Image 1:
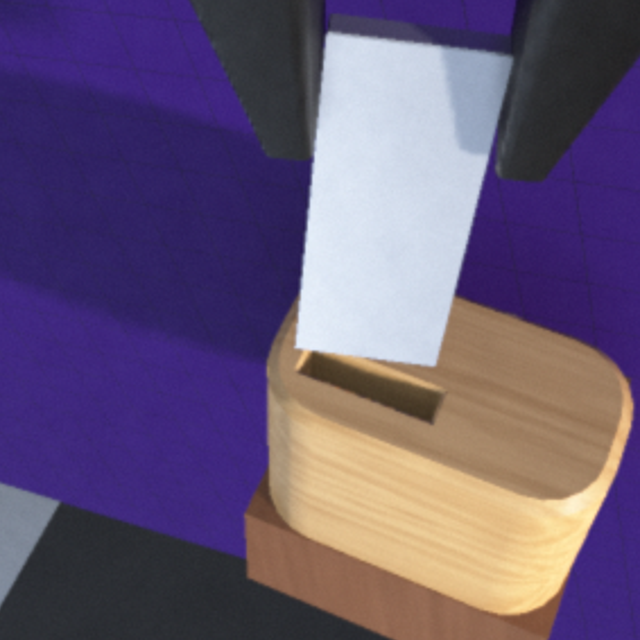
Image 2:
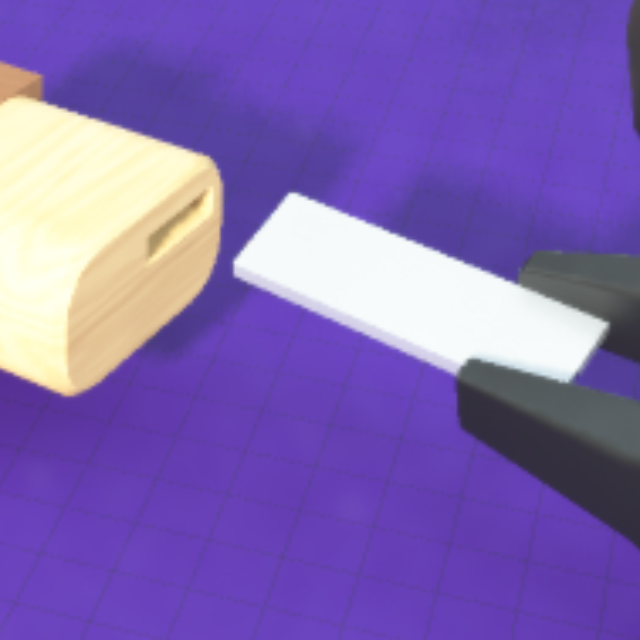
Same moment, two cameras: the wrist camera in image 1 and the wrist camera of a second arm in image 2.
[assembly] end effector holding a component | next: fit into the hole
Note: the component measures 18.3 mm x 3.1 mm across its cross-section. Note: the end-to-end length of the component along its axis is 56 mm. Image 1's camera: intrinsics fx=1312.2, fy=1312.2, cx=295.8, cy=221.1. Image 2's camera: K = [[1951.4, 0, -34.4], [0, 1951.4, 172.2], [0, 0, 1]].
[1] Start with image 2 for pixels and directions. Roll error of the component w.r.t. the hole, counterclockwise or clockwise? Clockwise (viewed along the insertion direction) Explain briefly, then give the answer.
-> Across its tip, its midline runs from (232, 269) to (290, 198)
Matched to the hole, that would run from (233, 257) to (290, 209)
So it's rolled about 16° counterclockwise
So: Counterclockwise

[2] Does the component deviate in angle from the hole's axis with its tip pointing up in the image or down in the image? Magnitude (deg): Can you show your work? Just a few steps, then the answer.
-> Tip at (262, 233)
50 mm back along its center line: (545, 354)
If it were straight, that would be at (551, 333)
The difference has a component of 22.3 px down in the image
At about 6.58 px/mm, that's 22.3 / 6.58 = 3.4 mm
Its rear end leans asin(3.4 / 50) = 4° that way, so its tip points up in the image
So: 4 degrees up

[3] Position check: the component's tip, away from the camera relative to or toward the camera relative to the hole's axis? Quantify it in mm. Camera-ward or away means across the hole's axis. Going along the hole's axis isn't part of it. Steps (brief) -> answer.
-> Image 2: tip at (262, 233), hole at (180, 225)
Image 1: tip at (366, 348), hole at (370, 380)
Let g be the gap along the axis, d the offset away from image 2's camera, and s the offset downward in image 2
s ≈ -3.3 mm
In image 2 it looks 13.0 mm out along the axis: 0.9 g + 0.43 d = 13.0
In image 1 it looks -1.0 mm across the axis (right is positive): -0.63 d + 0.78 s = -1.0
Solving: g = 15.6 mm, d = -2.5 mm
So: 2.5 mm toward

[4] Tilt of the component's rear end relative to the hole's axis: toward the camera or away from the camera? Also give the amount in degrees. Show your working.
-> If it were straight, the component would be seen about 67° from end-on
It's seen about 68° from end-on
Its rear end leans 68 - 67 = 1° away from the camera, so its tip points toward the camera
So: 1 degree away
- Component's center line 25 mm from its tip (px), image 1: (386, 229)
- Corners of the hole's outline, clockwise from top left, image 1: (312, 342), (443, 391), (431, 420), (298, 369)
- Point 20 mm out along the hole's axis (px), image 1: (379, 306)
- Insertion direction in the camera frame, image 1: [-0.01, 0.58, 0.81]
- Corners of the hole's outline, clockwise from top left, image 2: (149, 238), (211, 188), (210, 212), (148, 263)
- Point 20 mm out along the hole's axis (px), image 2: (284, 261)
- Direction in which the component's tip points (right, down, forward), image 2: [-0.79, -0.35, 0.51]
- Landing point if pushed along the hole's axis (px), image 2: (181, 205)
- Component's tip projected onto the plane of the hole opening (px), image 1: (360, 404)

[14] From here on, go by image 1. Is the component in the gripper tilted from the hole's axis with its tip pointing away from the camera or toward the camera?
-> Toward

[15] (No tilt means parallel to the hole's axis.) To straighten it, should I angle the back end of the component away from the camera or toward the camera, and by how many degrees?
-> Toward the camera, 4 degrees
